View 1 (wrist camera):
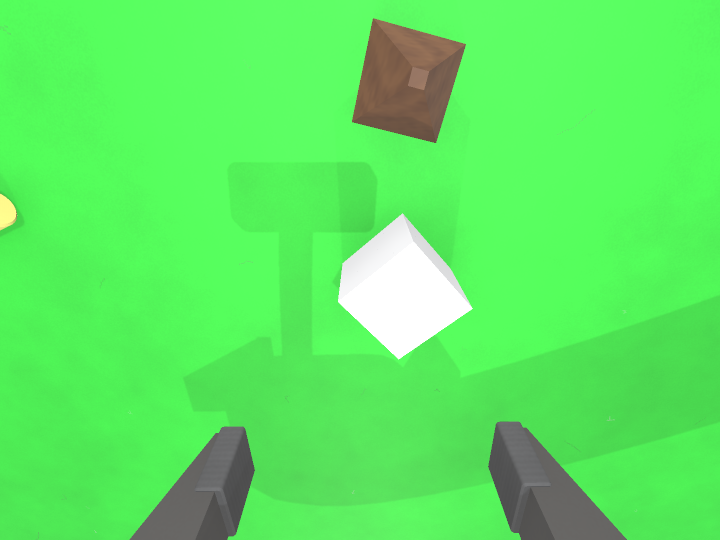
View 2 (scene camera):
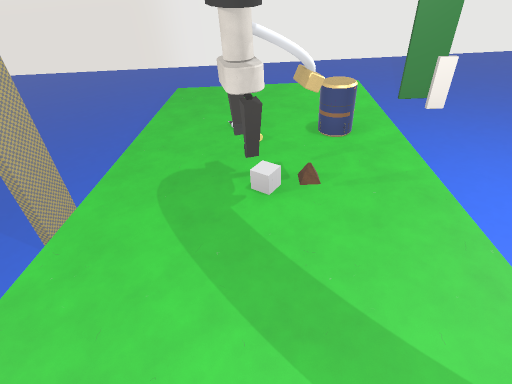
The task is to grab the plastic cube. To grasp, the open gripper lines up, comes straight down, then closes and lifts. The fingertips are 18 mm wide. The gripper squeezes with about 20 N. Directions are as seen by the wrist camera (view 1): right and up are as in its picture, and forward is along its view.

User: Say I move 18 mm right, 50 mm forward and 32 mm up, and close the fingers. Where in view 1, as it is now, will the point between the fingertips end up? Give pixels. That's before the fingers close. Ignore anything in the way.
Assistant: (405, 320)

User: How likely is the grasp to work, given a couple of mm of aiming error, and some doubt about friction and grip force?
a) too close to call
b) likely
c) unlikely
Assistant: c

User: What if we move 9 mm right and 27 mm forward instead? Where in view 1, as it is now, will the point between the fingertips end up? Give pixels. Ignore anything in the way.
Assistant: (392, 411)

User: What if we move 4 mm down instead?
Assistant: (370, 460)

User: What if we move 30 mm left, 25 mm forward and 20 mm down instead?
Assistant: (290, 464)

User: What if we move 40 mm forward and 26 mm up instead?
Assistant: (367, 338)

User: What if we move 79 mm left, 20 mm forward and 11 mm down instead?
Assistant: (154, 449)

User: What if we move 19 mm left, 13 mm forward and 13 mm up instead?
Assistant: (313, 391)

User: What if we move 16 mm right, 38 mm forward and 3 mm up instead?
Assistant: (406, 394)
